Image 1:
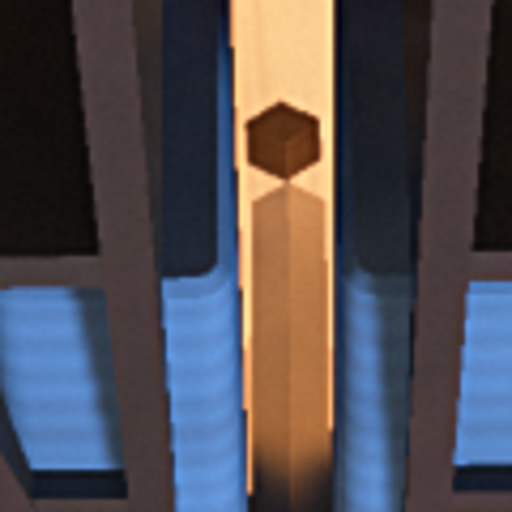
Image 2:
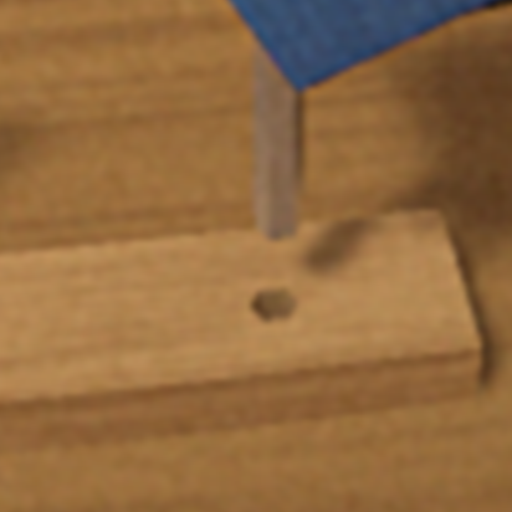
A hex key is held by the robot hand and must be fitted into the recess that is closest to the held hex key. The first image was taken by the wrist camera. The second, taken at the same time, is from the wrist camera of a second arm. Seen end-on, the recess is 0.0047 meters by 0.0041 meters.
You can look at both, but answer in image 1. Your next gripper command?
Turn the hex key 2.4 degrees anticlockwise, as seen from its back end. Then guide it straight in.
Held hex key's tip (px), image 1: [289, 218]
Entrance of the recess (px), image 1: [283, 141]
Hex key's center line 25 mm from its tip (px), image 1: [290, 455]
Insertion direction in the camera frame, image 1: [-0.02, -0.62, 0.79]
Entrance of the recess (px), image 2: [274, 304]
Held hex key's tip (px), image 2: [278, 226]
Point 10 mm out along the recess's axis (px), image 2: [274, 228]
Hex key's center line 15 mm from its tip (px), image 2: [279, 100]
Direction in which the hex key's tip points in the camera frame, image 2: [-0.01, 0.78, 0.62]
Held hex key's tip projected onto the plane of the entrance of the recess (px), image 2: [278, 306]
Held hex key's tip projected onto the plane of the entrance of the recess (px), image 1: [288, 134]
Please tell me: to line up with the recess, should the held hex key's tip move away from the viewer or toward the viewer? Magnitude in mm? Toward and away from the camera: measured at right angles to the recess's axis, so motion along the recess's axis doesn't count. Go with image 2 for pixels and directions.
0 mm
